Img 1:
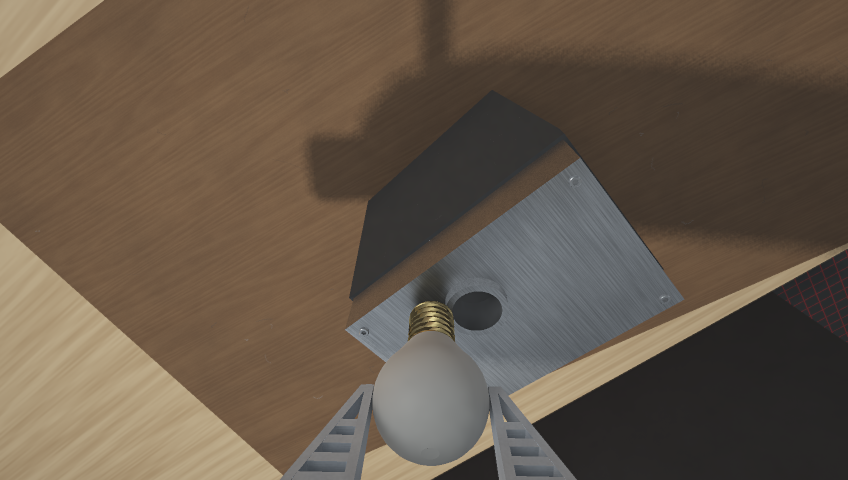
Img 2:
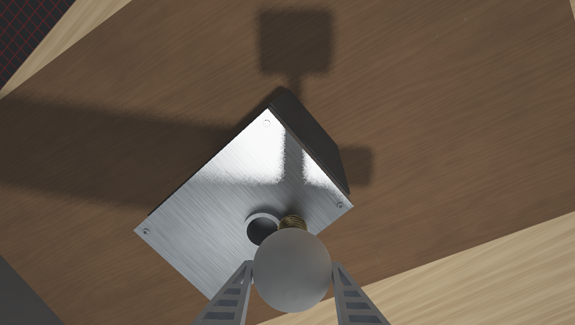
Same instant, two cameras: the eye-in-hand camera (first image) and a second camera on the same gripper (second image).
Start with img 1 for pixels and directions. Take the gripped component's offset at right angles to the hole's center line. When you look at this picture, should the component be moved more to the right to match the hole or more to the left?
right
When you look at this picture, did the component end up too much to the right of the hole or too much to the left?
left
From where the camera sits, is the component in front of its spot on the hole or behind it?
behind
